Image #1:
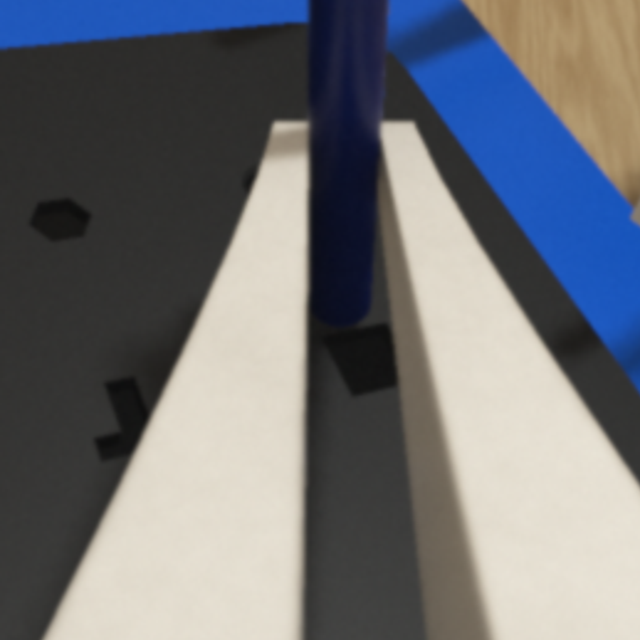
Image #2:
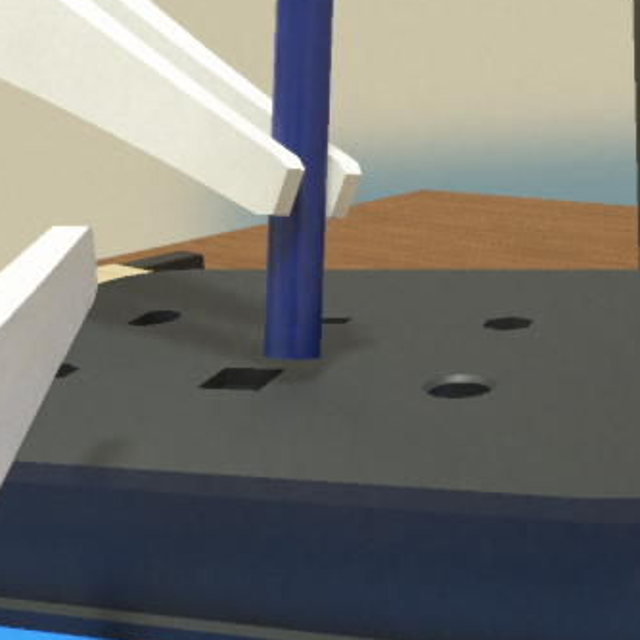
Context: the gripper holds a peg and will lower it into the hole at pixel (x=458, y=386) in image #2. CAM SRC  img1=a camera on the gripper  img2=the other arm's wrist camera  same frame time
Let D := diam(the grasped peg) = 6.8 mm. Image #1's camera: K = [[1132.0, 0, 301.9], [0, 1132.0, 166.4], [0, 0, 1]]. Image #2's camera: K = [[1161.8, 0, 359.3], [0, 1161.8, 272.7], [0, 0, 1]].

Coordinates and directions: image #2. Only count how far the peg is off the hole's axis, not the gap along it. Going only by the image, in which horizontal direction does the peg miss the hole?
Leftward
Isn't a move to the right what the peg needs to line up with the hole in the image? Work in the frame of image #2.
Yes
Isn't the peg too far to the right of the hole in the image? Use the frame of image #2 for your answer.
No
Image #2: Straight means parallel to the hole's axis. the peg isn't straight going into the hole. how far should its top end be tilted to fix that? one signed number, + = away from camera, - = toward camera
-10°
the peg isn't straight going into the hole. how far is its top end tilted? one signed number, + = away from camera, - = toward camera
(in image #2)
+10°
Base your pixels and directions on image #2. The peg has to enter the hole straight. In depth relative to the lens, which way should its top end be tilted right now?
Toward the lens
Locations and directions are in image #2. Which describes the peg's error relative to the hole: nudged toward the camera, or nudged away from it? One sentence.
It's nudged away from the camera.
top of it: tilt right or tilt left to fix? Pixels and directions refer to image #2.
left
